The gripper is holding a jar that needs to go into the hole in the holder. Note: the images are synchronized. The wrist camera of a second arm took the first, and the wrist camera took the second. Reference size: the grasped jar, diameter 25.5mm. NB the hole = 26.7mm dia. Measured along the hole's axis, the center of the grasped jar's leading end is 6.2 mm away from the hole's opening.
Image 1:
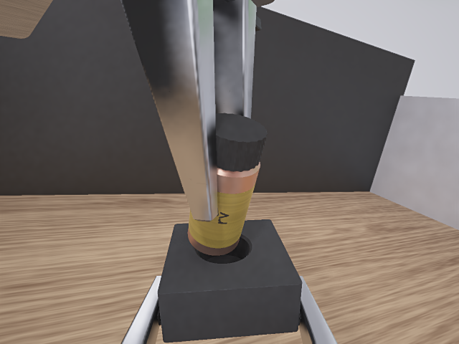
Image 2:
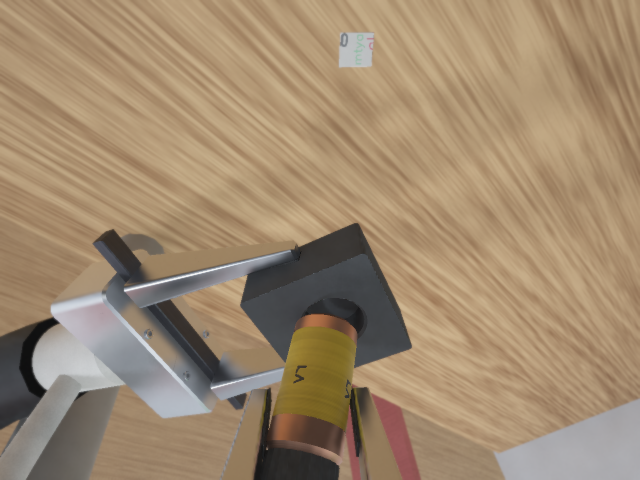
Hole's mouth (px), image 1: (223, 245)
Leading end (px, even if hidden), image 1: (213, 236)
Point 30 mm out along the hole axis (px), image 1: (222, 190)
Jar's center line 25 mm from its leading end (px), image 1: (220, 198)
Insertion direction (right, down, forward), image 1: [0.01, 0.96, 0.29]
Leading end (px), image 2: (327, 327)
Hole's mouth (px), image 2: (333, 323)
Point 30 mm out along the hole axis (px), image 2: (338, 383)
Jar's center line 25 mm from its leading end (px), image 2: (315, 388)
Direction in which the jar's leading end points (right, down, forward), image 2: [0.18, -0.72, 0.67]
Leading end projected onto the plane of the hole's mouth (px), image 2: (326, 316)
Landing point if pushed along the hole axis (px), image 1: (213, 247)

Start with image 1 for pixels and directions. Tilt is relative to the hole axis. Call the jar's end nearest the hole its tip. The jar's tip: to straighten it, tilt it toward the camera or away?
Toward, by 18°.

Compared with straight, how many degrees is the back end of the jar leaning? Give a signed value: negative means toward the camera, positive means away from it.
-18°

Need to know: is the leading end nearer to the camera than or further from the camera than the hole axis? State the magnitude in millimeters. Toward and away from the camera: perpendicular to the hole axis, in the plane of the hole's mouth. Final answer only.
1 mm nearer

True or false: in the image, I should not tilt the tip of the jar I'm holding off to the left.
True

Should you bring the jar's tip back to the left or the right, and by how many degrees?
The right, 9°

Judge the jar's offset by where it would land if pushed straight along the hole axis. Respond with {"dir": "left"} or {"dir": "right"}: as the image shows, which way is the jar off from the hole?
{"dir": "left"}

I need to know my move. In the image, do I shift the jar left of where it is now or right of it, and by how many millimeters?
Right of it, 5 mm
